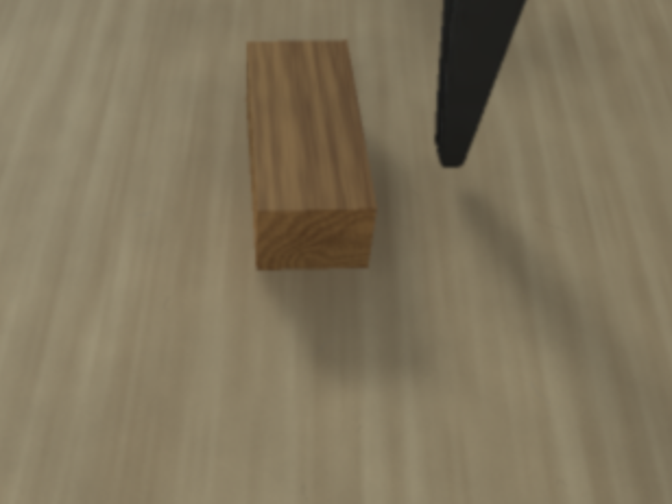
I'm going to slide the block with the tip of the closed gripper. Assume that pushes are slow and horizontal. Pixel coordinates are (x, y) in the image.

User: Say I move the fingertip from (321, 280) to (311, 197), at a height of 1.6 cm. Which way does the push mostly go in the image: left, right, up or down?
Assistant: up

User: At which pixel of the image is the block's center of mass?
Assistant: (304, 148)

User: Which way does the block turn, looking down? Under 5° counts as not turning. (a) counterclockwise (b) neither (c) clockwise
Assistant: b
